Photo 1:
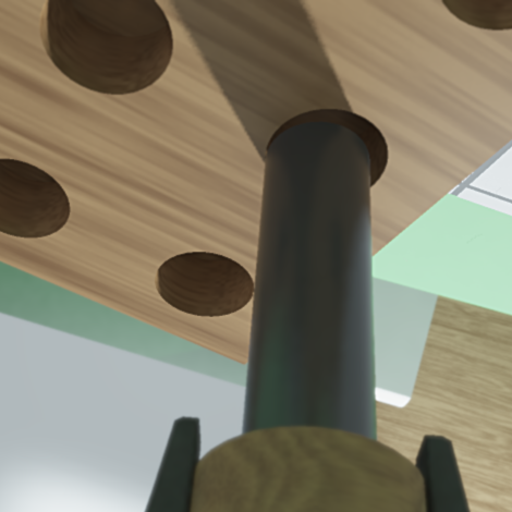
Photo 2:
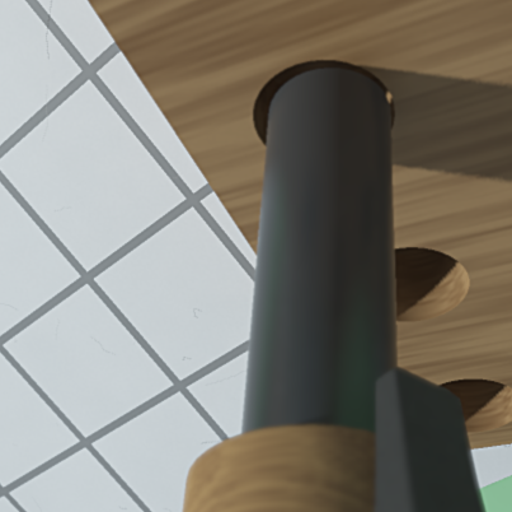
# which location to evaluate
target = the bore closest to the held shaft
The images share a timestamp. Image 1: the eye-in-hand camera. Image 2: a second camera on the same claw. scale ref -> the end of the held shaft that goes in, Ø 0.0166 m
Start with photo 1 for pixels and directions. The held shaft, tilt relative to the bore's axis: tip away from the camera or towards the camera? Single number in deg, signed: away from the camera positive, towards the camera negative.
0
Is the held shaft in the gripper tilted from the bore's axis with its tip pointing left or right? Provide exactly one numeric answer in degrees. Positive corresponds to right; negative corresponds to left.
0
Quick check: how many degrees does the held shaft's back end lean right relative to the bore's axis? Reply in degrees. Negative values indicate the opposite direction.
0
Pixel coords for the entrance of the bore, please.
[326, 158]
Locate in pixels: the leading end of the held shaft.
[316, 163]
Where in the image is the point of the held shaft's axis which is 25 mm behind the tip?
[313, 280]
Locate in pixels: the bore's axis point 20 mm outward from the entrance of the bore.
[324, 249]
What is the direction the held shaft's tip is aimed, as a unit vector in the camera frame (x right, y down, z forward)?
[0.11, -0.79, 0.60]
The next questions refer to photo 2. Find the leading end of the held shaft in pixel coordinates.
[329, 117]
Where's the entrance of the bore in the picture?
[323, 117]
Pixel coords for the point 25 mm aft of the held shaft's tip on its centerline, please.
[325, 254]
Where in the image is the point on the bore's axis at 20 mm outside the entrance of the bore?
[319, 222]
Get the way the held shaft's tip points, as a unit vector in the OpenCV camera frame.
[0.11, -0.79, 0.60]
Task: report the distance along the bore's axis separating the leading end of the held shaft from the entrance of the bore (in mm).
1.3
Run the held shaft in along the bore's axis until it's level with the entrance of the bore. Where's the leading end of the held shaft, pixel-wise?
[329, 110]
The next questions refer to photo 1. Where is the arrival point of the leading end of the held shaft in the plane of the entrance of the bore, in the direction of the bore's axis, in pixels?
[317, 158]
